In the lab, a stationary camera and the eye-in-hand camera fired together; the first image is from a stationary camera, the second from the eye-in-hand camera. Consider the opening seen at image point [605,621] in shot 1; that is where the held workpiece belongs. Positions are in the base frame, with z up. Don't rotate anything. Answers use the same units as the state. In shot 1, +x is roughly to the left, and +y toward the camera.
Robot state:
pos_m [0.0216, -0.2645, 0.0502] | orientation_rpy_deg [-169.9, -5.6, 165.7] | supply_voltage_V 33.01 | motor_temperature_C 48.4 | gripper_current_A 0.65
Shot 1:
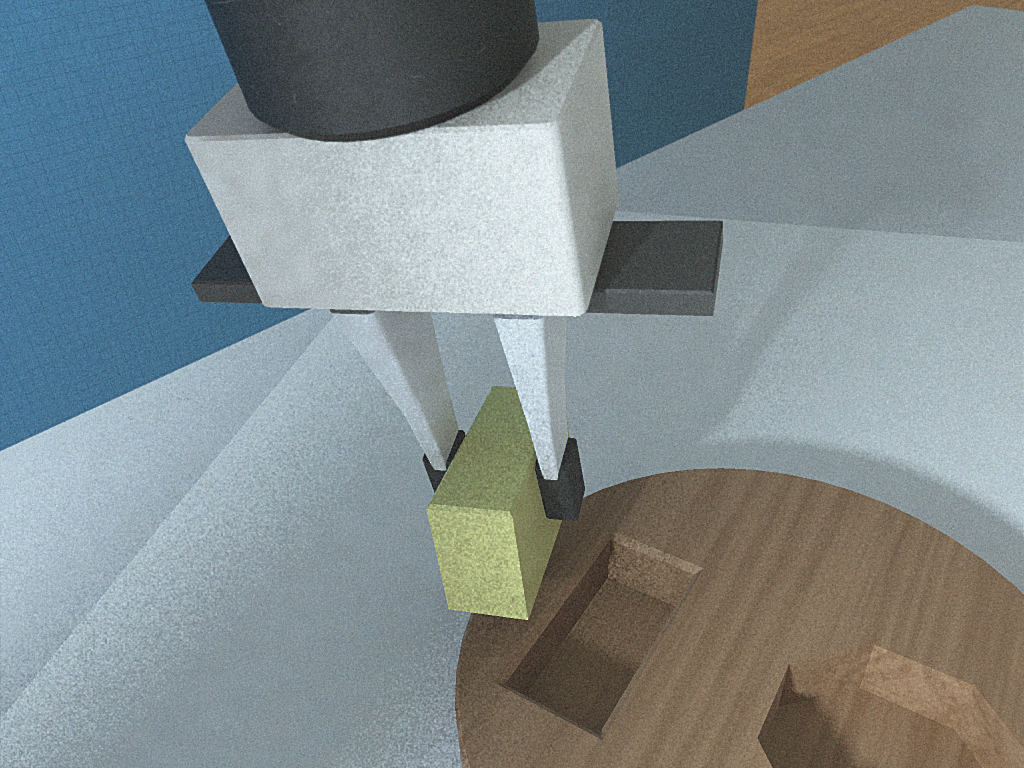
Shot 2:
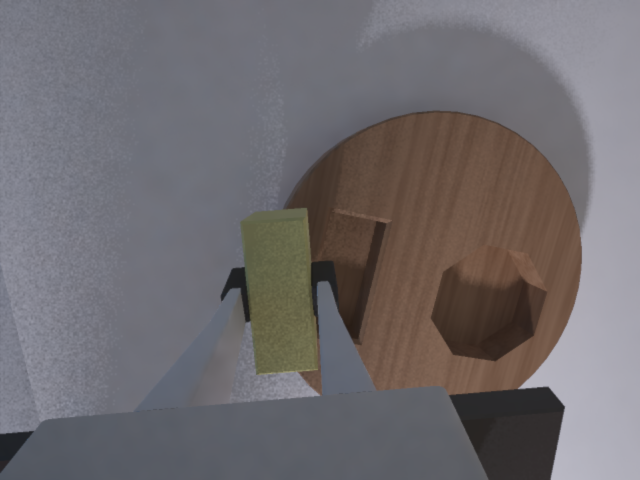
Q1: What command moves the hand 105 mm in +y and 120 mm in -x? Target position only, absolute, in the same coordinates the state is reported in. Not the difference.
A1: [-0.0984, -0.1595, 0.0502]
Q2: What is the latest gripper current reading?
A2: 0.65 A
